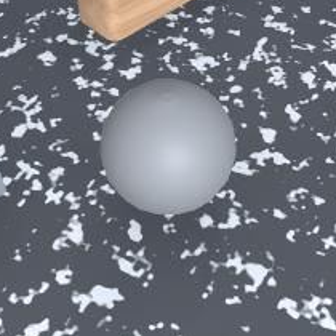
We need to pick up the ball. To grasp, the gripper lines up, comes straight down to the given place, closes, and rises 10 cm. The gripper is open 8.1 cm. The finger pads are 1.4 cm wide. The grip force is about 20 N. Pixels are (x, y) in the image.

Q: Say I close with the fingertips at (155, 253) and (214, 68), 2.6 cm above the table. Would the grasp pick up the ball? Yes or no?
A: Yes
